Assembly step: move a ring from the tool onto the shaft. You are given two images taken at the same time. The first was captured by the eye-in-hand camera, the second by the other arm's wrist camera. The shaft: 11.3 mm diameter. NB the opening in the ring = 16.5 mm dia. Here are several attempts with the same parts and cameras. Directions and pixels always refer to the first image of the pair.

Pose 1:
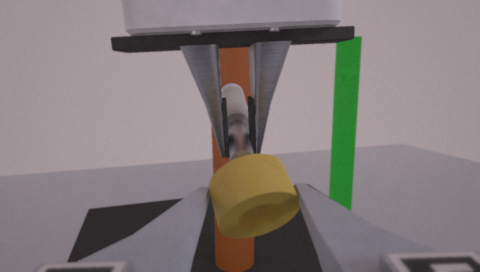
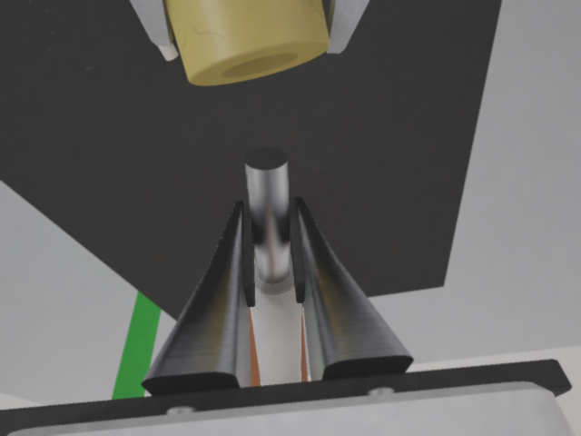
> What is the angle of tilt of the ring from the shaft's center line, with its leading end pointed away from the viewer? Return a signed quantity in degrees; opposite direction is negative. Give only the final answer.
-27.7
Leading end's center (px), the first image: (246,179)

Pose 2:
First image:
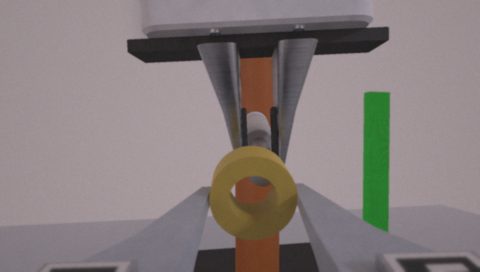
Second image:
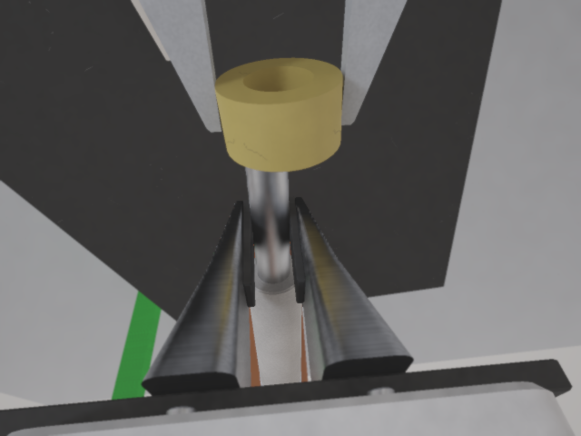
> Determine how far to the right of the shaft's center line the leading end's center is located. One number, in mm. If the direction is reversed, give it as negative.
-4.9
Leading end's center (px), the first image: (250,183)

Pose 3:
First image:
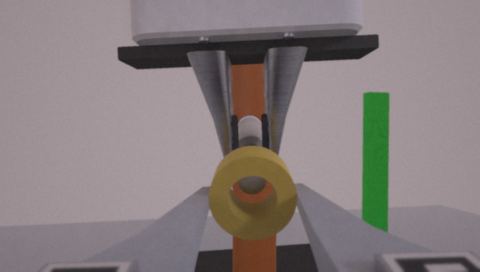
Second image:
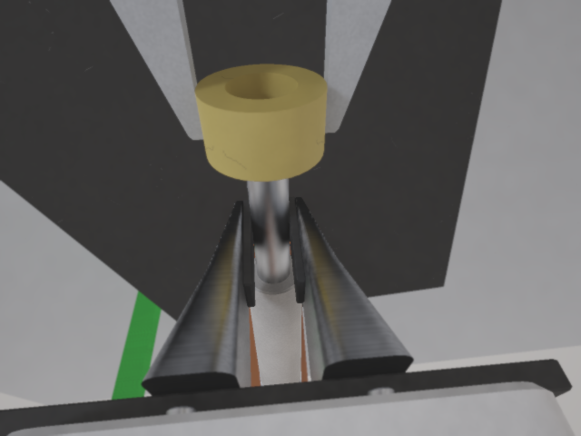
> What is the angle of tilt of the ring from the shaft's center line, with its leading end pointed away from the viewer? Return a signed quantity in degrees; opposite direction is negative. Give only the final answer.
0.0
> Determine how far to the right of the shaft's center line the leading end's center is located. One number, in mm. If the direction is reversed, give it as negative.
0.0
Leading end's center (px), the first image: (252,183)

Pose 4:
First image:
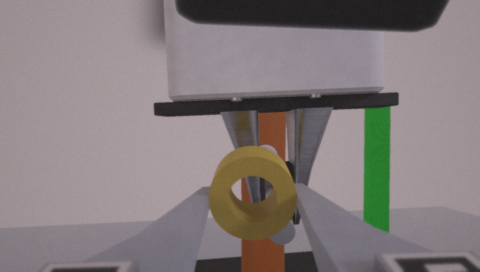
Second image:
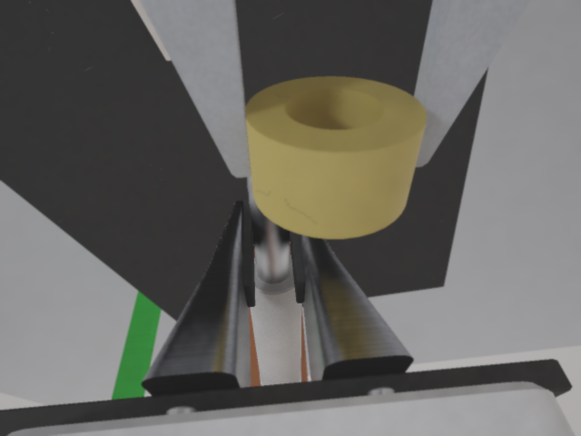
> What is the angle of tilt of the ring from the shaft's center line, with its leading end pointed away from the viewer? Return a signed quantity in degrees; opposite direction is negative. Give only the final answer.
0.0
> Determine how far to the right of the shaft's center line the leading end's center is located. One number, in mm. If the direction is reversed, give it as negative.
-9.0
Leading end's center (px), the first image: (252,183)

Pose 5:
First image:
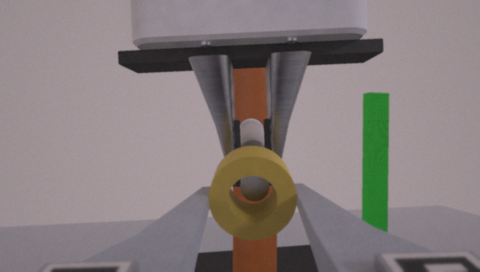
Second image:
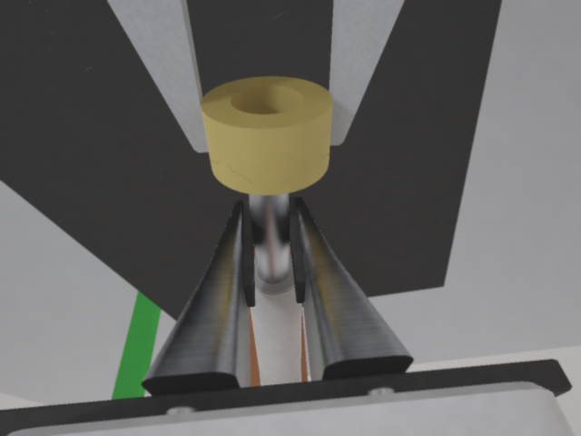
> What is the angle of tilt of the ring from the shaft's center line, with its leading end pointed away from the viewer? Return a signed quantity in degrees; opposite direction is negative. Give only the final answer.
0.0
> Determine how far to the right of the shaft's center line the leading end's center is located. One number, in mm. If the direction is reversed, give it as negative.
-1.0
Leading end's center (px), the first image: (252,183)
